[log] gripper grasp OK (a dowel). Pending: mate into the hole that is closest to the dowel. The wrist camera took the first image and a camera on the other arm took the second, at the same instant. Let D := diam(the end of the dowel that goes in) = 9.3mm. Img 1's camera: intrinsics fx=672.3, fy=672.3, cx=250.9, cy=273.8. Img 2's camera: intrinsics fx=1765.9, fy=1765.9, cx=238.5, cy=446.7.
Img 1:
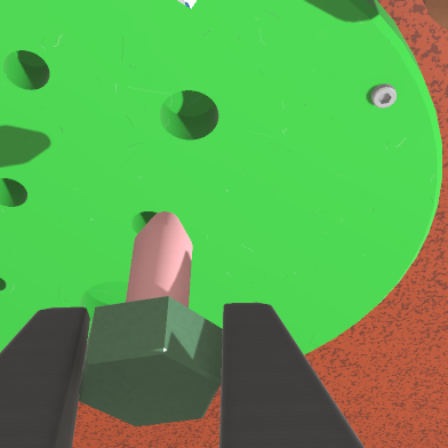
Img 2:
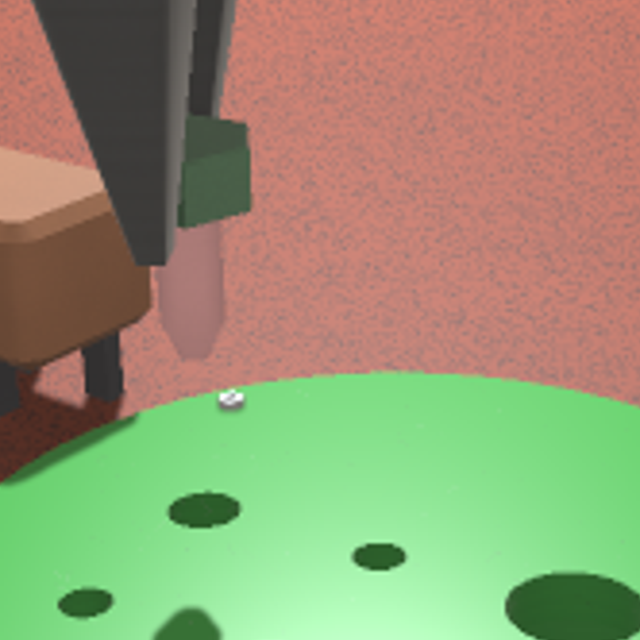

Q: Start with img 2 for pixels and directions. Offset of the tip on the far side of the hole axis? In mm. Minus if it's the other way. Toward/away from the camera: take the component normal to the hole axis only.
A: -4.1
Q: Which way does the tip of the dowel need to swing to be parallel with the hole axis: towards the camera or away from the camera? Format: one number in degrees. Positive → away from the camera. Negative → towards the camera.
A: -3
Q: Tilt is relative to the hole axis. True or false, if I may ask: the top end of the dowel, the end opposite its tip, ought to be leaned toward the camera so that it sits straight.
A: False
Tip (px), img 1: (165, 221)
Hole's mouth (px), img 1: (189, 116)
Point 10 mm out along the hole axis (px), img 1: (189, 148)
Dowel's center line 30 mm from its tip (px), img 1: (149, 377)
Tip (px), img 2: (194, 354)
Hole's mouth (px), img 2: (204, 510)
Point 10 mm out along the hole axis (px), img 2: (200, 451)
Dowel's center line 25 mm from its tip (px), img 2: (185, 189)
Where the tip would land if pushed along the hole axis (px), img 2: (205, 523)
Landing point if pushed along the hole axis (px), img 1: (169, 121)
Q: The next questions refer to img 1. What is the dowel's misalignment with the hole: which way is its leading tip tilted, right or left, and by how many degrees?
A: Right, 3 degrees
